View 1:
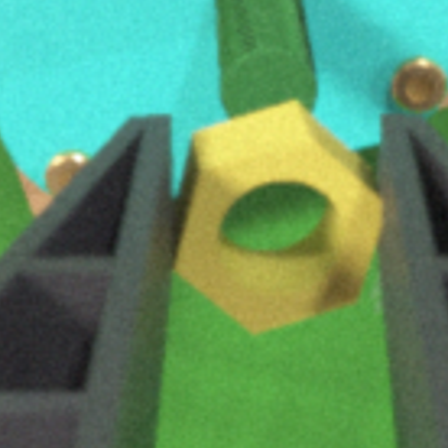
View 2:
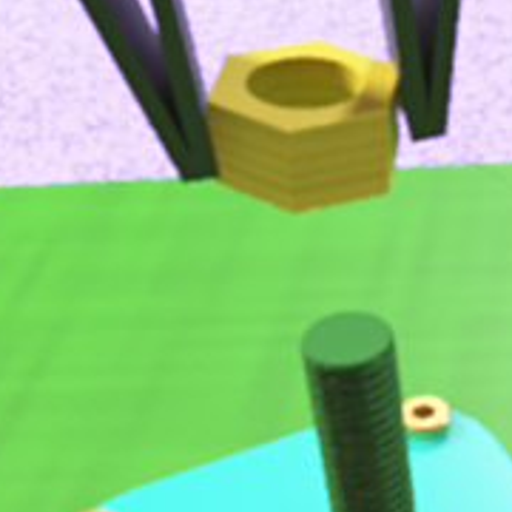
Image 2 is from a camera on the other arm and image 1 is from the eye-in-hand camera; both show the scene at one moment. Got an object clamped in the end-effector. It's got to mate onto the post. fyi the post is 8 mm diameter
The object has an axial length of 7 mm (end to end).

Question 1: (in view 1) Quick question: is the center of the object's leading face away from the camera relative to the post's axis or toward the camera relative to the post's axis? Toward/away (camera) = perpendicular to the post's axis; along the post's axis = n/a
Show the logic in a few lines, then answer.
View 1: leading end at (268, 196), post at (269, 95)
View 2: leading end at (310, 165), post at (346, 337)
Let g be the gap along the axis, d the offset away from view 1's camera, and s the offset to the right in view 1
s ≈ -0.9 mm
In view 1 it looks 7.0 mm out along the axis: 0.38 g + 0.92 d + 0.01 s = 7.0
In view 2 it looks 13.0 mm out along the axis: 0.8 g - 0.59 d + 0.08 s = 13.0
Solving: g = 16.8 mm, d = 0.7 mm
So: Away

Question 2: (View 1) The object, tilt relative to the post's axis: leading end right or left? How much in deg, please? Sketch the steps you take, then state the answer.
Leading end at (268, 196)
10 mm back along its center line: (287, 259)
If it were straight, that would be at (274, 263)
The difference has a component of 12.9 px right
At about 15.43 px/mm, that's 12.9 / 15.43 = 0.8 mm
Its back end leans asin(0.8 / 10) = 5° that way, so its leading end points left
So: Left, 5°

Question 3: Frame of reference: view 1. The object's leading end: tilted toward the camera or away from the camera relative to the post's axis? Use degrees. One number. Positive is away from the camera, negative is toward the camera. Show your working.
If it were straight, the object would be seen about 26° from end-on
It's seen about 25° from end-on
Its back end leans 26 - 25 = 1° toward the camera, so its leading end points away from the camera
So: 1
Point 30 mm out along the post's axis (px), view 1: (289, 277)
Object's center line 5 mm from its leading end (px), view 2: (306, 104)
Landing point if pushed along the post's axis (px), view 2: (338, 343)
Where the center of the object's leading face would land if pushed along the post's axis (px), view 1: (259, 103)
